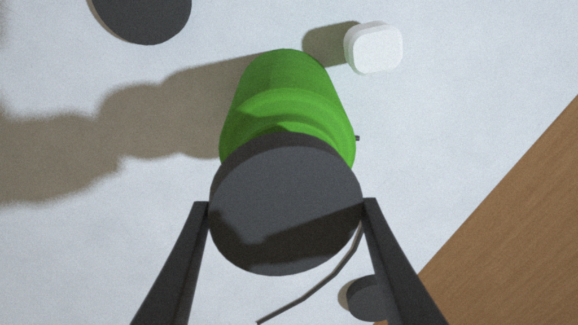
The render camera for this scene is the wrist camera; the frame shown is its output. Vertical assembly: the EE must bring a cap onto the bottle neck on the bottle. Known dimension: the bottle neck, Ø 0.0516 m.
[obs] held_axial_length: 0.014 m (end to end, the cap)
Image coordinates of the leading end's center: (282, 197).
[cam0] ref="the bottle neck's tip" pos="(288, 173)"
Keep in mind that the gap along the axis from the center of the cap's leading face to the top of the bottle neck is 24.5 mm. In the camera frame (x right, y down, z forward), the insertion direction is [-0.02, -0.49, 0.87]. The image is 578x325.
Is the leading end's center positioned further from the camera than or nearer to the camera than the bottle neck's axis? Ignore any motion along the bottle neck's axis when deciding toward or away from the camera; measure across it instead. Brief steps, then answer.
Leading end at (282, 197), bottle neck at (288, 173)
Gap along the axis ≈ 24.5 mm
Pushed straight on, it lands at (282, 167)
Its miss has a component of 6.4 px nearer to the camera
Scale that way ≈ 1.83 px/mm
Offset = 6.4 / 1.83 = 3.5 mm
Answer: Nearer
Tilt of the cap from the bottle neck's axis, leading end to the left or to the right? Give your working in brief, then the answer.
Leading end at (282, 197)
10 mm back along its center line: (286, 212)
If it were straight, that would be at (282, 213)
The difference has a component of 4.5 px to the right
At about 2.65 px/mm, that's 4.5 / 2.65 = 1.7 mm
Its rear end leans asin(1.7 / 10) = 10° that way, so its leading end points to the left
Answer: Left
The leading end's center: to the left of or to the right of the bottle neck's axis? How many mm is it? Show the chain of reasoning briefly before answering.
Leading end at (282, 197), bottle neck at (288, 173)
Gap along the axis ≈ 24.5 mm
Pushed straight on, it lands at (282, 167)
Its miss has a component of 6.1 px to the left
Scale that way ≈ 2.14 px/mm
Offset = 6.1 / 2.14 = 2.9 mm
Answer: 2.9 mm left
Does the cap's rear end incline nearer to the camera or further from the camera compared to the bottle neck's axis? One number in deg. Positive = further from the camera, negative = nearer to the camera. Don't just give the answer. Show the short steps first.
If it were straight, the cap would be seen about 35° from end-on
It's seen about 34° from end-on
Its rear end leans 35 - 34 = 1° nearer to the camera, so its leading end points further from the camera
Answer: -1
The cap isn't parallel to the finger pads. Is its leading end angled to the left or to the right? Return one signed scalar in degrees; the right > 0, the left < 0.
-10
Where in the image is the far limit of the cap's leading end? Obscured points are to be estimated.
(284, 252)
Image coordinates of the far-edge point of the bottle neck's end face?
(289, 214)
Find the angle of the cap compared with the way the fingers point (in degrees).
12
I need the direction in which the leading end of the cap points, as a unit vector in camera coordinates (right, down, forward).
[-0.19, -0.45, 0.87]
